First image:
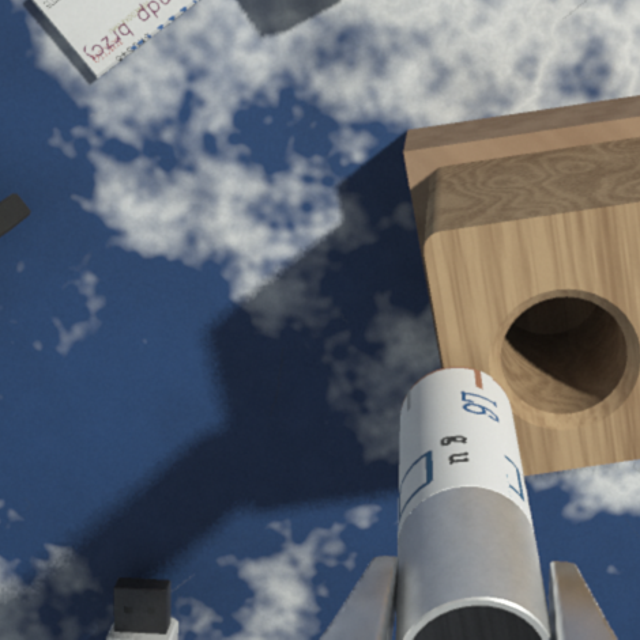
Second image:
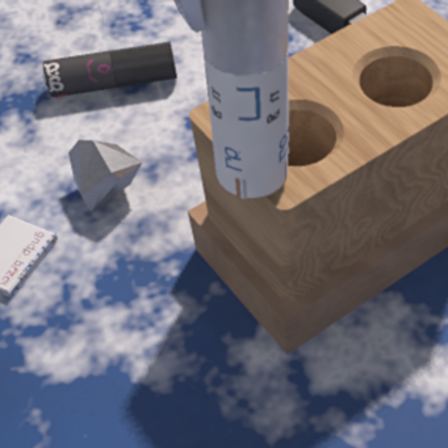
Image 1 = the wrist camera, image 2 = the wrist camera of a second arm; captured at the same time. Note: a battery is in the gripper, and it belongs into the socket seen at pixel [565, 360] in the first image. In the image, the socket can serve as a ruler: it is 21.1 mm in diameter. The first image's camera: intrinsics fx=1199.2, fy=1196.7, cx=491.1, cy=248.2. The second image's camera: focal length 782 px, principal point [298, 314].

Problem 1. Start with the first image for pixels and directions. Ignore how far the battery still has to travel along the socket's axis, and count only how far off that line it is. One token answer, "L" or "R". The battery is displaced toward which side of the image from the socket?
L
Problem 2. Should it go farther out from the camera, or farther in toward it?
Farther in toward the camera, 6.9 mm.
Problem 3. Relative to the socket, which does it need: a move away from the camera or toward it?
toward
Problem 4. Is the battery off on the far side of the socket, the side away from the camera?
Yes
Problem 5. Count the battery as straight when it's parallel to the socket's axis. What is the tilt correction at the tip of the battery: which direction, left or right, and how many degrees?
Right, 2°
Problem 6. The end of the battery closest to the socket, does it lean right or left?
It leans left.
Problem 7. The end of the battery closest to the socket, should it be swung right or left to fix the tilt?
It should be swung right.
